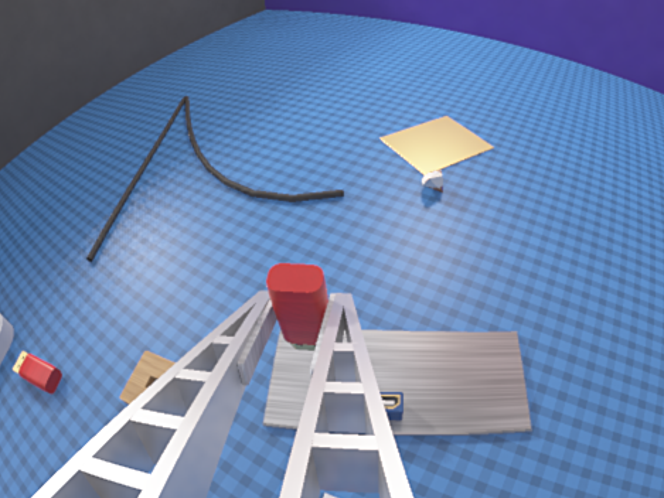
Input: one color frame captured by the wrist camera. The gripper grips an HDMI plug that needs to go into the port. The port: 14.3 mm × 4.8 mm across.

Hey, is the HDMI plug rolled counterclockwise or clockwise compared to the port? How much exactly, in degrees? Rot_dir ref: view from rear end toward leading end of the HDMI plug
counterclockwise, 1 degree

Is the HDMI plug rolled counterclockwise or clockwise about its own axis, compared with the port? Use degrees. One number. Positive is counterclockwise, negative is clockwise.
1

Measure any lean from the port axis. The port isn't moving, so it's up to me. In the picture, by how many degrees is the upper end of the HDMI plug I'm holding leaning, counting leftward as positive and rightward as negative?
-2°

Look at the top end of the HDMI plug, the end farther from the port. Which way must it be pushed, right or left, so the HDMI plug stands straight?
Left

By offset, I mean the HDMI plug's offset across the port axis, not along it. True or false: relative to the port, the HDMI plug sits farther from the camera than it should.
True

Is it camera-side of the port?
No.
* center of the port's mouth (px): [380, 401]
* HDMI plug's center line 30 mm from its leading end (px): [298, 295]
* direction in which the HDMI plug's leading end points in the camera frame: [-0.06, 0.65, 0.76]
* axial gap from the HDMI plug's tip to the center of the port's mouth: 38.8 mm
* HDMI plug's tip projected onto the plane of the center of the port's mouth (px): [324, 388]
